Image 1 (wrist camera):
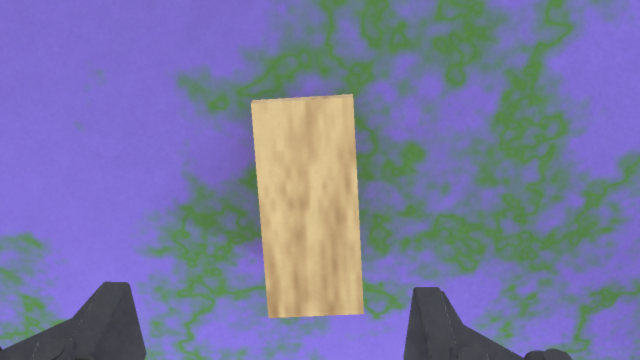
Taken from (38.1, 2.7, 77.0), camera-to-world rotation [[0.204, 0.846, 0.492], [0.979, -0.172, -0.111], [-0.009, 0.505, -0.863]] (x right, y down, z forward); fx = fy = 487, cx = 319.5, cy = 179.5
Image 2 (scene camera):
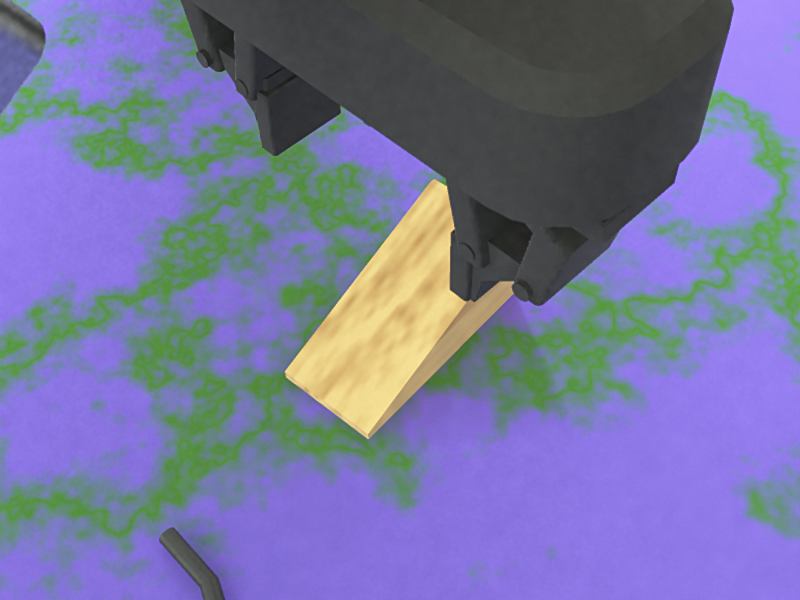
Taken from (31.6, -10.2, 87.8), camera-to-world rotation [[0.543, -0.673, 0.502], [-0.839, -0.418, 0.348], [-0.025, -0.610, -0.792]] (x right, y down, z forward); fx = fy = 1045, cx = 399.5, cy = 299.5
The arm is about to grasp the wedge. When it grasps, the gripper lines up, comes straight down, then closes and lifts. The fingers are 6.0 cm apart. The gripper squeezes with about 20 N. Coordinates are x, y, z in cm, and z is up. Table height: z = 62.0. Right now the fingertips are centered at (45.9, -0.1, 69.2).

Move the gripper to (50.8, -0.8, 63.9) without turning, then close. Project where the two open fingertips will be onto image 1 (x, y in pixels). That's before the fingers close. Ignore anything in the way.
(220, 307) and (383, 310)

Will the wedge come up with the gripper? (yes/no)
yes
